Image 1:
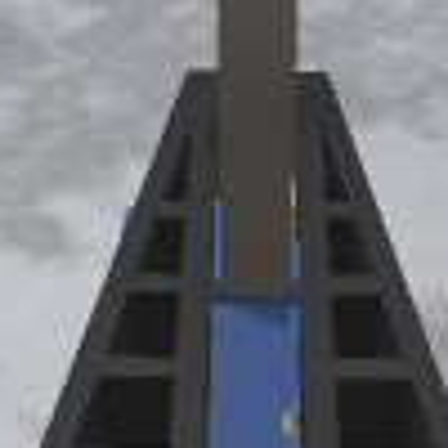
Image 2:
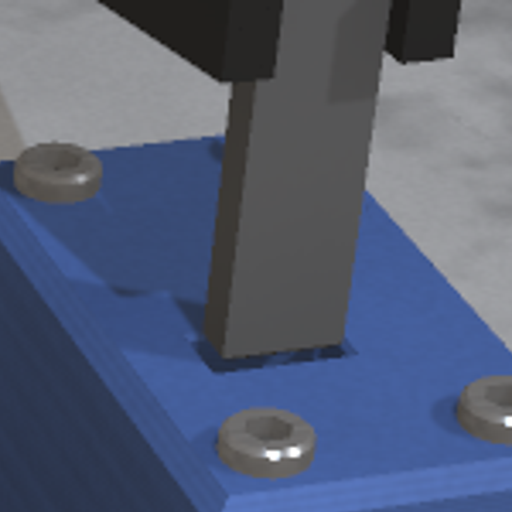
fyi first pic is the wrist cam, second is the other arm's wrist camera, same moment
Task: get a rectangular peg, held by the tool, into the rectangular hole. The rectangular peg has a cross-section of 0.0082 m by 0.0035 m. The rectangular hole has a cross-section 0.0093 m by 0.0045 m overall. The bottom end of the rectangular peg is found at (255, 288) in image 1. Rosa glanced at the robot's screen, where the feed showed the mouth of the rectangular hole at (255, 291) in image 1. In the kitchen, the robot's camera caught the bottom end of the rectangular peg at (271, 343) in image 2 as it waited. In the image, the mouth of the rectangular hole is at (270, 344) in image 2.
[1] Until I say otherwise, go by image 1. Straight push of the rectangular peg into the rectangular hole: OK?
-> Yes. It's lined up and straight, so slide it straight in.
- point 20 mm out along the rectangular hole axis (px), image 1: (257, 142)
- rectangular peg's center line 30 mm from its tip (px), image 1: (257, 59)
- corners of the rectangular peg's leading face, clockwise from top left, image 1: (223, 281), (288, 282), (288, 296), (222, 295)
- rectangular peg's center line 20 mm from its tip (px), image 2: (309, 53)
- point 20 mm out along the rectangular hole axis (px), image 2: (306, 54)
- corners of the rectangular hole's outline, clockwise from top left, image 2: (189, 336), (323, 319), (351, 352), (216, 370)
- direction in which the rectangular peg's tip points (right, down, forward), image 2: [-0.02, 0.78, 0.62]
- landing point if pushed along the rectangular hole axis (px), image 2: (271, 346)
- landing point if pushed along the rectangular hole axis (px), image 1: (255, 290)
